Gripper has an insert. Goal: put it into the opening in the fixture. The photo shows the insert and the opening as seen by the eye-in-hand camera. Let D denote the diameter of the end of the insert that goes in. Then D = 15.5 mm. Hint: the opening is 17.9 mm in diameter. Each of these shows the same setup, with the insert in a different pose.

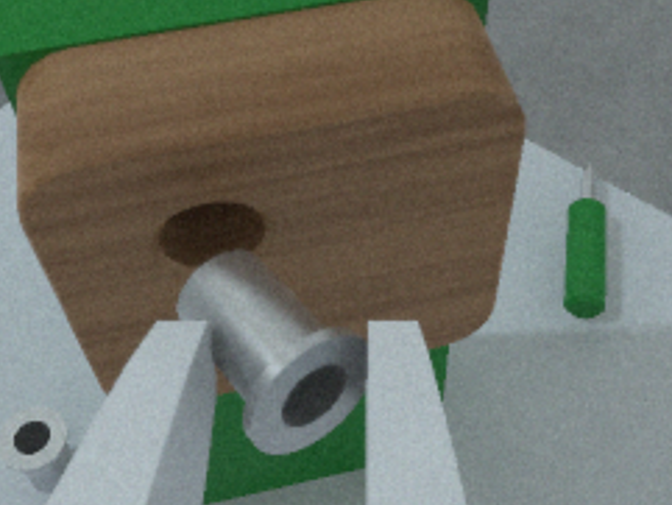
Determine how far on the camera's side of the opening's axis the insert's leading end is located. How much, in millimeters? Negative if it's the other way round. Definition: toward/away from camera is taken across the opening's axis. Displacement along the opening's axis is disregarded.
3.4
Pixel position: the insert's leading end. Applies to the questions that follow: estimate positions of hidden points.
[222, 291]

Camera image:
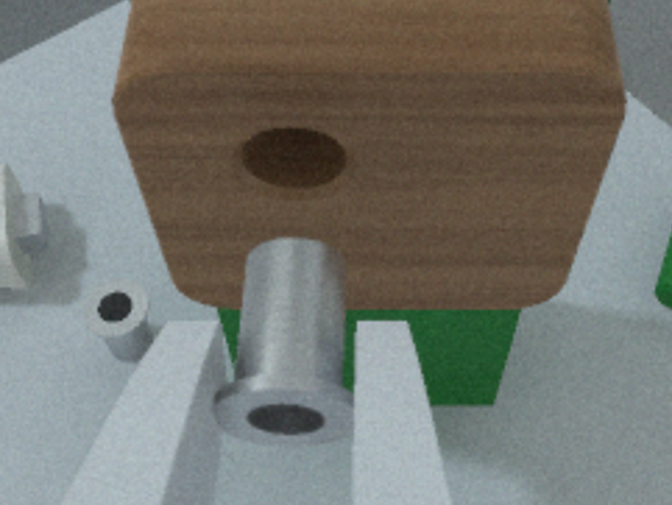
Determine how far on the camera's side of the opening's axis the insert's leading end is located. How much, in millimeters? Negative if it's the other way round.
2.1
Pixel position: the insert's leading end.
[296, 265]

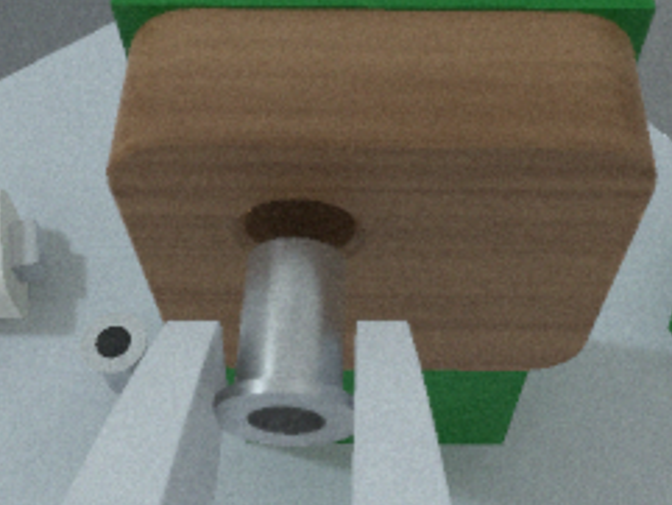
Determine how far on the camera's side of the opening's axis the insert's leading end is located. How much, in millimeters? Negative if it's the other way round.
0.8
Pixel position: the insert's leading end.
[297, 263]

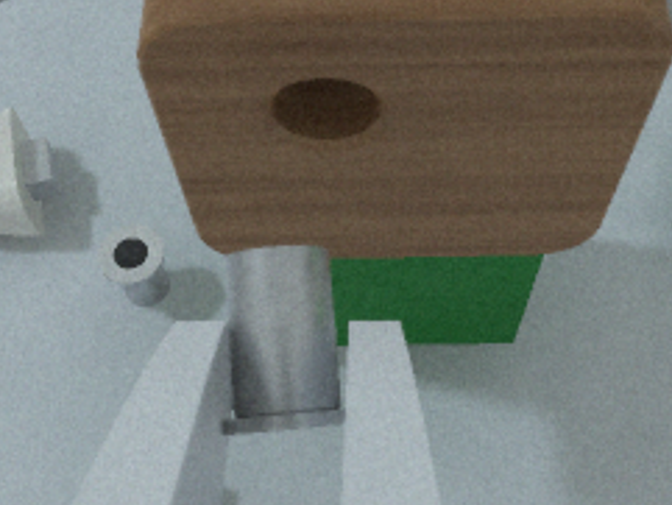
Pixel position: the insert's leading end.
[277, 254]
